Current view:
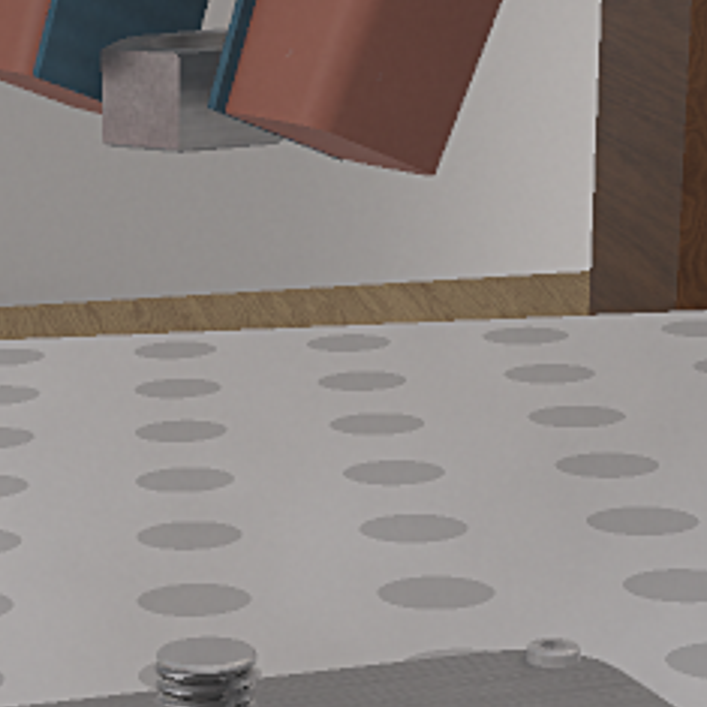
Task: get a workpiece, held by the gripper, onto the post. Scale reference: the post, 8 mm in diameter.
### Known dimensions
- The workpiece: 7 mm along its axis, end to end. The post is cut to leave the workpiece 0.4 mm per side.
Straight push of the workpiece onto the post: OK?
Yes. It's lined up and straight, so slide it straight on.
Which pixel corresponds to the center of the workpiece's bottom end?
[202, 137]
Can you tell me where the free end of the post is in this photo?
[206, 651]
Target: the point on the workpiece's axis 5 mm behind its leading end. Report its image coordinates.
[202, 66]
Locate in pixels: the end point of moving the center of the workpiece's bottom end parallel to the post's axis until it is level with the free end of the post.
[207, 650]
